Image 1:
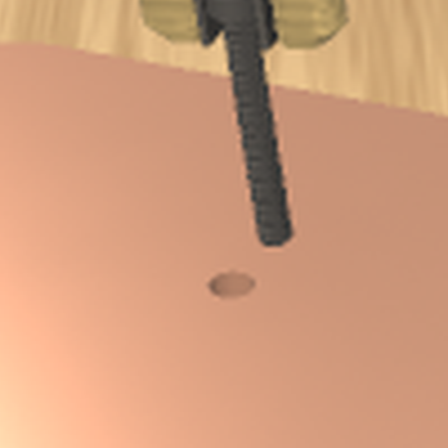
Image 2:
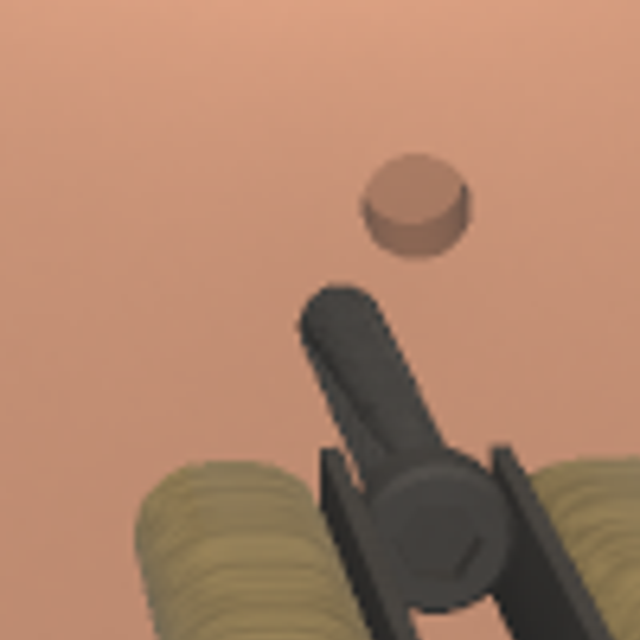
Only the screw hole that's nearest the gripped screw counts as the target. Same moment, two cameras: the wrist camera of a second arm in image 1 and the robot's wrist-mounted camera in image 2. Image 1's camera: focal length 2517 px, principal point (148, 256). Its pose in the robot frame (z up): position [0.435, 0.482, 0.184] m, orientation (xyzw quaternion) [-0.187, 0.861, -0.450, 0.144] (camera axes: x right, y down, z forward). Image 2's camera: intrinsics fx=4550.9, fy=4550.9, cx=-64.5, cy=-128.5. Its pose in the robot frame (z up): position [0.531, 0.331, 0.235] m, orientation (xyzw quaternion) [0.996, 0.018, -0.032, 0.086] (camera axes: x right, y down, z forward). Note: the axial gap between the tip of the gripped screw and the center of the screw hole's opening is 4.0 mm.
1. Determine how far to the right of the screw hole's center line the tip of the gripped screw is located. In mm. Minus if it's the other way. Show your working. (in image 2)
Leading end at (339, 323), screw hole at (416, 206)
Gap along the axis ≈ 4.0 mm
Pushed straight in, it lands at (338, 300)
Its miss has a component of 76.9 px left
Scale that way ≈ 21.44 px/mm
Offset = 76.9 / 21.44 = 3.6 mm
Final answer: -3.6
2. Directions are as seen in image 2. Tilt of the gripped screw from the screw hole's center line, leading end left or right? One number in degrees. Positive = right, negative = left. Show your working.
Leading end at (339, 323)
30 mm back along its center line: (434, 532)
If it were straight, that would be at (354, 527)
The difference has a component of 80.1 px right
At about 25.36 px/mm, that's 80.1 / 25.36 = 3.2 mm
Its rear end leans asin(3.2 / 30) = 6° that way, so its leading end points left
Final answer: -6
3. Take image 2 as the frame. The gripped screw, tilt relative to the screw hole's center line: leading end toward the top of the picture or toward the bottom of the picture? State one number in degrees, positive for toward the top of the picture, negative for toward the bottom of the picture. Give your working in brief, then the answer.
Leading end at (339, 323)
30 mm back along its center line: (434, 532)
If it were straight, that would be at (354, 527)
The difference has a component of 5.3 px toward the bottom of the picture
At about 24.25 px/mm, that's 5.3 / 24.25 = 0.2 mm
Its rear end leans asin(0.2 / 30) = 0° that way
Final answer: 0
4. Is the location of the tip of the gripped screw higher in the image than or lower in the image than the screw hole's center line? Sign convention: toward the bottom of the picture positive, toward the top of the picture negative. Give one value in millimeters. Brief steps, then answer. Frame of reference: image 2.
Leading end at (339, 323), screw hole at (416, 206)
Gap along the axis ≈ 4.0 mm
Pushed straight in, it lands at (338, 300)
Its miss has a component of 95.3 px toward the bottom of the picture
Scale that way ≈ 20.73 px/mm
Offset = 95.3 / 20.73 = 4.6 mm
Final answer: +4.6
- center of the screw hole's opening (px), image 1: (231, 284)
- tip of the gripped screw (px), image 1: (276, 238)
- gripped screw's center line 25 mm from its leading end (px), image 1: (241, 36)
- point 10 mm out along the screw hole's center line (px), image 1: (226, 208)
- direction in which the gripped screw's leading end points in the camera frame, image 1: [0.17, 0.85, 0.50]
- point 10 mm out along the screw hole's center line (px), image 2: (424, 261)
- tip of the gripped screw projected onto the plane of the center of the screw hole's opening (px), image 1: (278, 268)
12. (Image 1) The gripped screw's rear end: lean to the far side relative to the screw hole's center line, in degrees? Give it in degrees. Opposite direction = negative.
+3
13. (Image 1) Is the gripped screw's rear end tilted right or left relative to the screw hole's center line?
left
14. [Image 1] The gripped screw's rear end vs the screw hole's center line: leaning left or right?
left
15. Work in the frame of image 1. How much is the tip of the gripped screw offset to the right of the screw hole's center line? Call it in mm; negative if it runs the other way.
+5.2
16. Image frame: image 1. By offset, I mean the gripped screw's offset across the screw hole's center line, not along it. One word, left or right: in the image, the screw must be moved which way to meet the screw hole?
left
